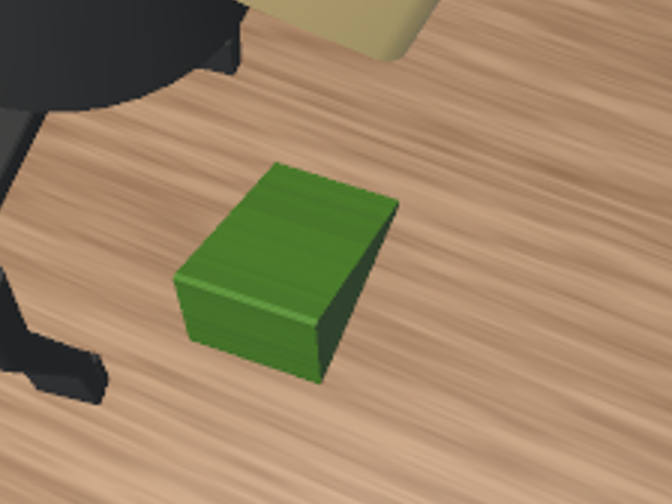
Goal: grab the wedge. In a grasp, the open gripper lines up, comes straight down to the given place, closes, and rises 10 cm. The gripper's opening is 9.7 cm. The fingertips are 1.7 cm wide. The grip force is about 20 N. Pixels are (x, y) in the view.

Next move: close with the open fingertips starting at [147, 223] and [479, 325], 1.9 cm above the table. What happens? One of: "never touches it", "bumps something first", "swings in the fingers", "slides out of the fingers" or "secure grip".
secure grip
